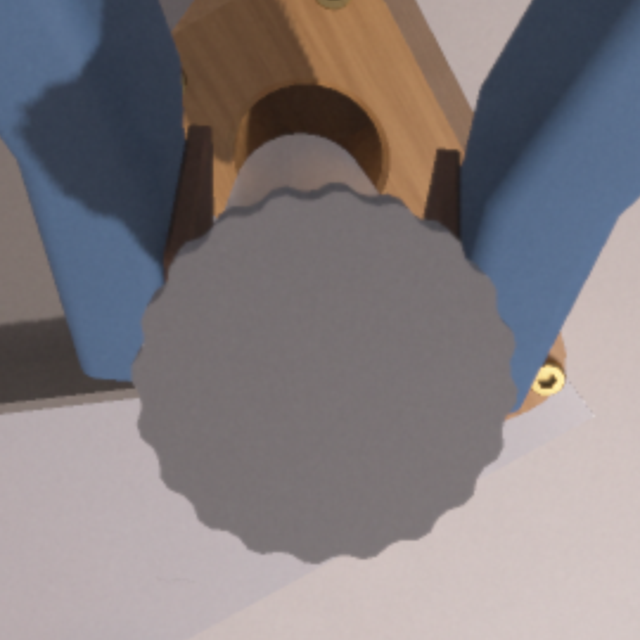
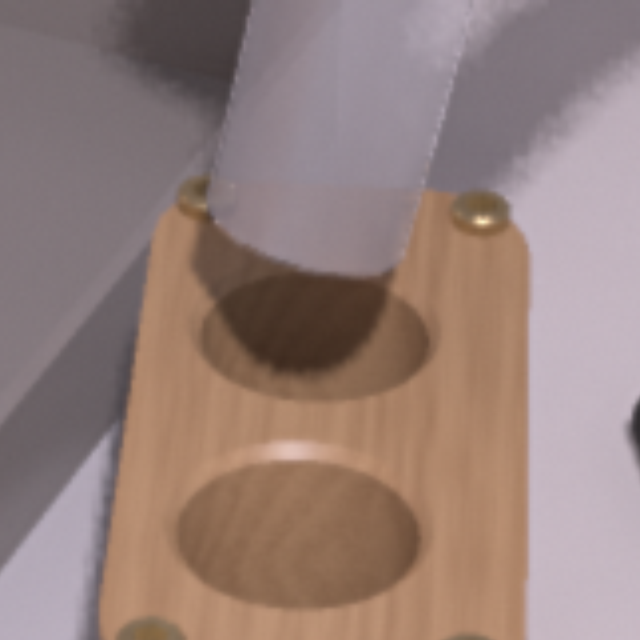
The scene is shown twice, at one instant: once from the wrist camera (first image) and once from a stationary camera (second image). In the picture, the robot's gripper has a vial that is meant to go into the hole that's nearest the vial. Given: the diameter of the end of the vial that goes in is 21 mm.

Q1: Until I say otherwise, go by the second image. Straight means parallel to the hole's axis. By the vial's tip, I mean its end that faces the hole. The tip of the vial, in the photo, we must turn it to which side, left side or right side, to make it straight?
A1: right
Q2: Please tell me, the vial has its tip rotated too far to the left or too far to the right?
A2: Too far to the left.
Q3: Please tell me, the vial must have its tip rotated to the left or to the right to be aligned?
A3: To the right.
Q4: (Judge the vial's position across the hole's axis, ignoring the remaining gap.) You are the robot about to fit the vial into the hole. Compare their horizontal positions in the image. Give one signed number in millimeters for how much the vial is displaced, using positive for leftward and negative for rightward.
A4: +1.4 mm
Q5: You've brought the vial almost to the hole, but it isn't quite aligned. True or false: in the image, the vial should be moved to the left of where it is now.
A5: False
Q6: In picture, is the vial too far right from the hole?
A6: No
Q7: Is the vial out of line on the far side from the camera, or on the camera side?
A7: On the camera side, 2.0 mm.
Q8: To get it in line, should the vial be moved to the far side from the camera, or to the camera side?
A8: To the far side from the camera, 2.0 mm.
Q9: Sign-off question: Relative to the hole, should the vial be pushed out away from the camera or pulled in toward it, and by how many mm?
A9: Out away from the camera, 2.0 mm
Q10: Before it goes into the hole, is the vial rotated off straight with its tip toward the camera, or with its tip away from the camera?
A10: It's rotated with its tip toward the camera.
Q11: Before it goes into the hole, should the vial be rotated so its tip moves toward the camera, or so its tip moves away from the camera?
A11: It should be rotated so its tip moves away from the camera.
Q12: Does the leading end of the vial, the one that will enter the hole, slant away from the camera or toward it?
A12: toward
